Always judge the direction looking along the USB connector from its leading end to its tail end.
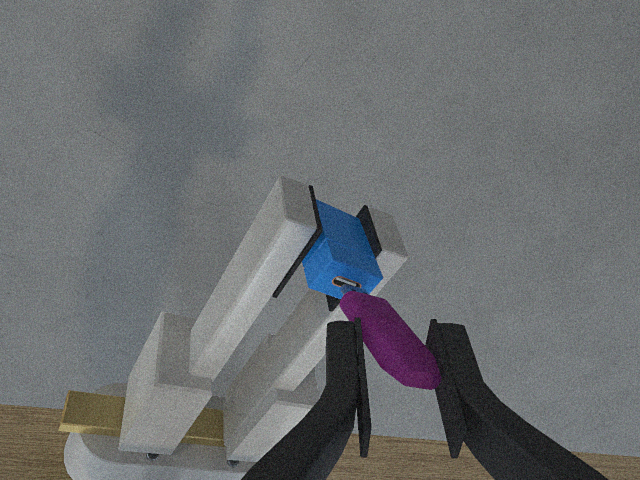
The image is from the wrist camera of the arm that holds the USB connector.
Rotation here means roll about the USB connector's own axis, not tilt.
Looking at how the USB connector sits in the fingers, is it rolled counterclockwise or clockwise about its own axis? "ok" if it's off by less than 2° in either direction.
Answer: counterclockwise
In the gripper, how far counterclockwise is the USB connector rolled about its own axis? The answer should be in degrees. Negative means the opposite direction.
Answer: 23
